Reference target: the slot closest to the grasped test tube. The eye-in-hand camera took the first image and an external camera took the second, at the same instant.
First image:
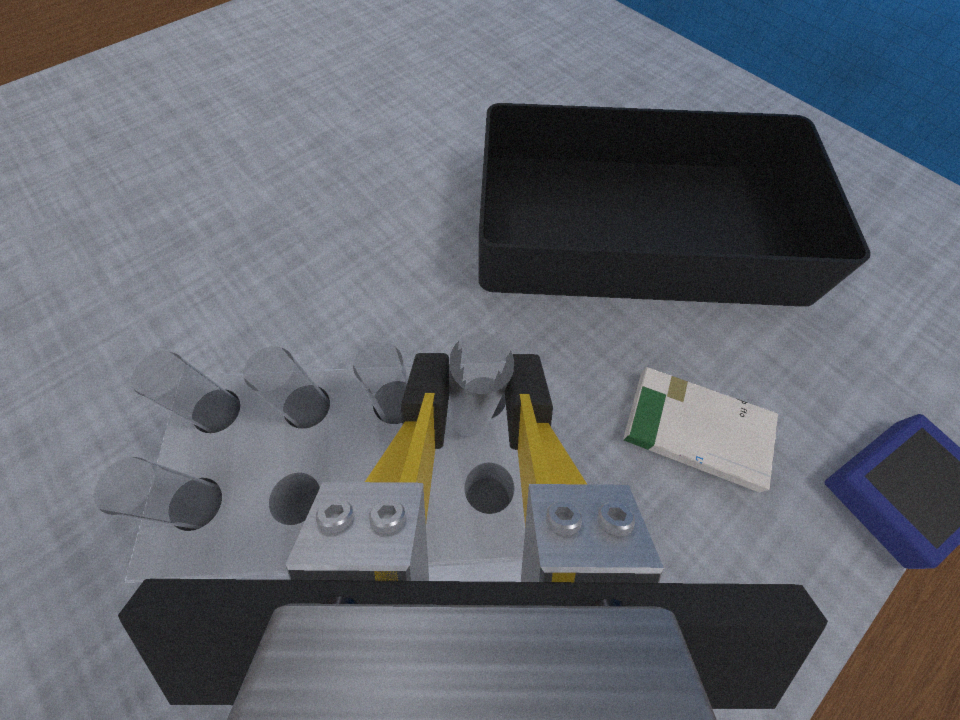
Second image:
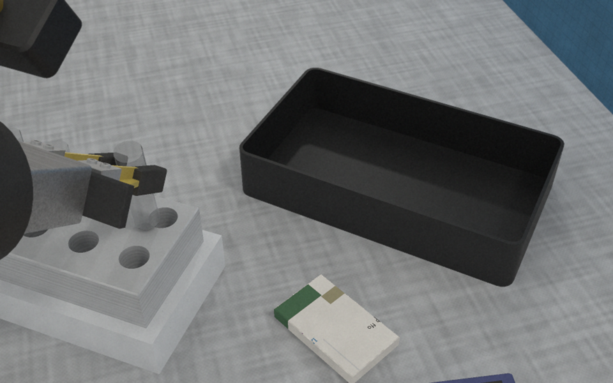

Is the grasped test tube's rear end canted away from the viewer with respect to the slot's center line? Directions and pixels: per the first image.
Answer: No

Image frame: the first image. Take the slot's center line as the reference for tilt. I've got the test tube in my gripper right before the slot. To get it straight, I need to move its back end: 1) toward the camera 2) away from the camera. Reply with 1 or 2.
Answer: 2

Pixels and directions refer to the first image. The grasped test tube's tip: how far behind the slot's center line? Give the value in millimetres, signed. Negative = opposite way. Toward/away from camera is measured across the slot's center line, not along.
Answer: -8.7

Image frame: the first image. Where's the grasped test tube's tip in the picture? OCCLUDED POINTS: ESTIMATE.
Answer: [469, 415]

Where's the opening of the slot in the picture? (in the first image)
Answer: [483, 397]

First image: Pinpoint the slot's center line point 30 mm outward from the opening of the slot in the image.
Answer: [485, 366]

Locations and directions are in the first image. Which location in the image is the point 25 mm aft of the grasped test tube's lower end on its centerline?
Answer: [472, 400]

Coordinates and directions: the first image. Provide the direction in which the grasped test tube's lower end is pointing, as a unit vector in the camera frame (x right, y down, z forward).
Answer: [-0.07, 0.32, 0.94]

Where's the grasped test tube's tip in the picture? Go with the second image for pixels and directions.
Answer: [147, 220]

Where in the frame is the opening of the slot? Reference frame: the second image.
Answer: [163, 217]

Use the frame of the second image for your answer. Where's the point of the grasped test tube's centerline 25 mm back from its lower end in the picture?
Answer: [140, 196]

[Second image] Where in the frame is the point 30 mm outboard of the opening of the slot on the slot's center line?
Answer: [156, 183]

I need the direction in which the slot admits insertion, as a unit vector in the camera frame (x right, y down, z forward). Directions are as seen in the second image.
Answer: [0.01, 0.73, 0.69]

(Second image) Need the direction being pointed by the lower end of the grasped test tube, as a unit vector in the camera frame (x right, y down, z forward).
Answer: [0.00, 0.62, 0.78]

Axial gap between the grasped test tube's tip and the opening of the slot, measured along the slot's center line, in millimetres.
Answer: 3.3 mm

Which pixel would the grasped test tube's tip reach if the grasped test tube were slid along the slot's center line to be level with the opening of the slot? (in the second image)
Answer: [147, 223]

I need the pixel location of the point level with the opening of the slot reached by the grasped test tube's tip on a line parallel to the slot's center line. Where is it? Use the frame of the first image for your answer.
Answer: [469, 418]
